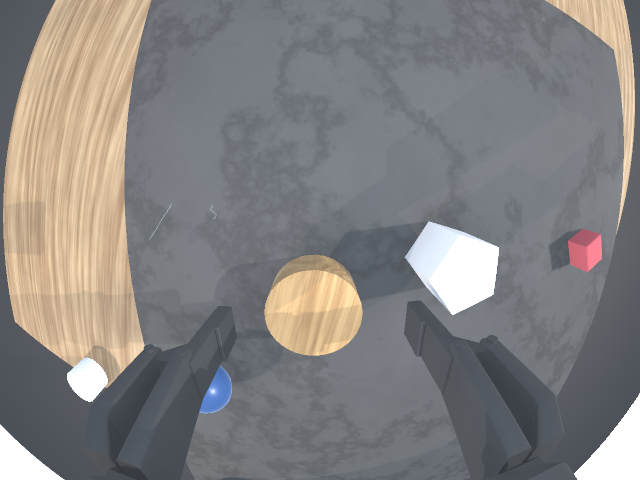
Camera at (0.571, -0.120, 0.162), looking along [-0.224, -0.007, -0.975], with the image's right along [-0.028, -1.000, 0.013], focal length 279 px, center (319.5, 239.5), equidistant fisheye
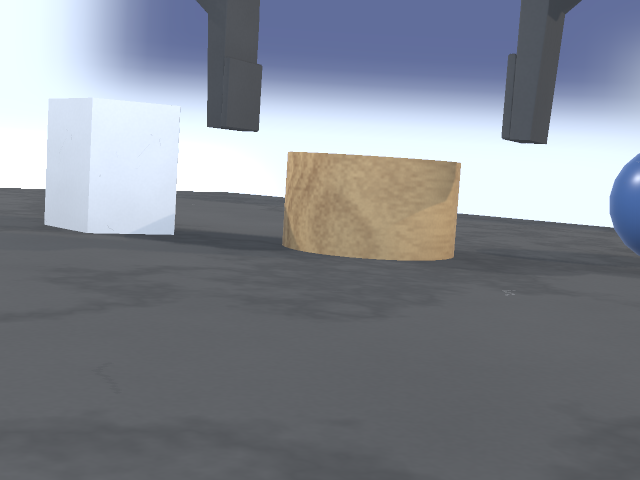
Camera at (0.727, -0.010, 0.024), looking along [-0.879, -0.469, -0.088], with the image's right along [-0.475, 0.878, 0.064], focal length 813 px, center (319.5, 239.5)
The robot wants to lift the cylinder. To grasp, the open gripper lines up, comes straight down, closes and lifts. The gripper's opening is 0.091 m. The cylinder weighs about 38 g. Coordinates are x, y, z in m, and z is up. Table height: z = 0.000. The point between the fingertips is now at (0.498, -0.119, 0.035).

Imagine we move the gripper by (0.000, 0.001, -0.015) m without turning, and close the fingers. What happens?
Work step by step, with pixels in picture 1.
Open fingertips: (240, 309) and (396, 305)
Their height above the table: 0.020 m
Way in: clear.
The fingers overlap it by 0.009 m from their tips.
Width at the pads: 0.052 m
Once gripped, the pads press on it head-on.
Weight: about 38 g
Center of mass: (313, 304), 0.001 m horizontally from the middle of where it's gripped
The pads can hold that.
Answer: It's held firmly, and lifts cleanly.
